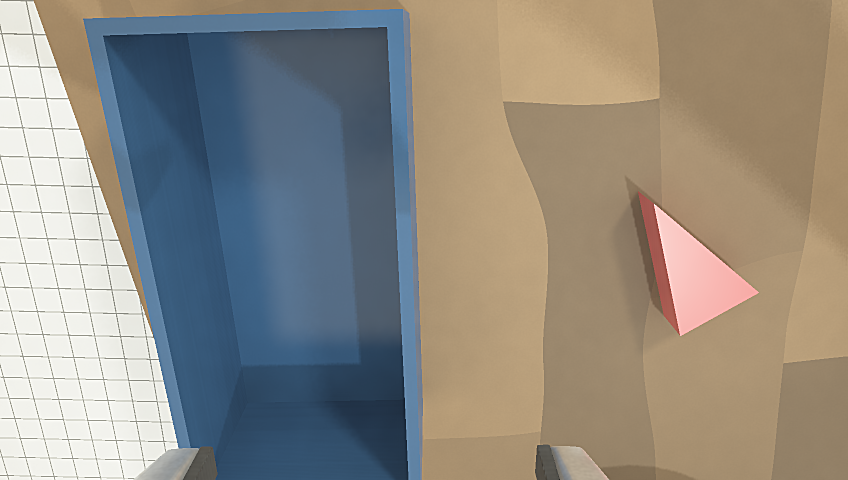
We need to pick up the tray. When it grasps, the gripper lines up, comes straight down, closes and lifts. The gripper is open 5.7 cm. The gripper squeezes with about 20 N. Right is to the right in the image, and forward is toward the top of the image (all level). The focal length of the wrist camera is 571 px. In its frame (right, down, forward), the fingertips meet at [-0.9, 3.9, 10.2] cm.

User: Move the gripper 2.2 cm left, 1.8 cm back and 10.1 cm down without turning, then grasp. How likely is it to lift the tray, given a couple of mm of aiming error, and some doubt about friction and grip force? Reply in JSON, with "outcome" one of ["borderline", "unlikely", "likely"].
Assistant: {"outcome": "borderline"}

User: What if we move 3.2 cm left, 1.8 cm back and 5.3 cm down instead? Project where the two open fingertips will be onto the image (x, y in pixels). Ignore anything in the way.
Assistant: [176, 375] and [382, 374]

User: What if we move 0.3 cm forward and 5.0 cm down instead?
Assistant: [281, 314] and [502, 312]

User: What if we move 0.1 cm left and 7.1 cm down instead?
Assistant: [295, 288] and [488, 287]
